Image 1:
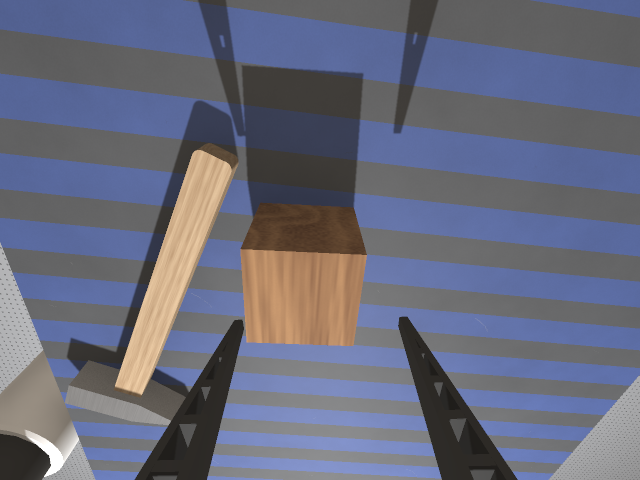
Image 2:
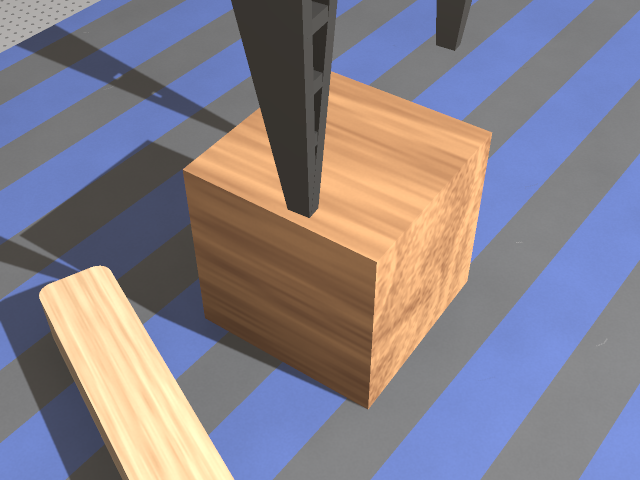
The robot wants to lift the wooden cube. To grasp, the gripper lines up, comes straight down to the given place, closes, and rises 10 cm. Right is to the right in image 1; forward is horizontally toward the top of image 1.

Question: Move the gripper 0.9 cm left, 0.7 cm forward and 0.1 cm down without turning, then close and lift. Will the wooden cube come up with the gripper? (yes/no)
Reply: no
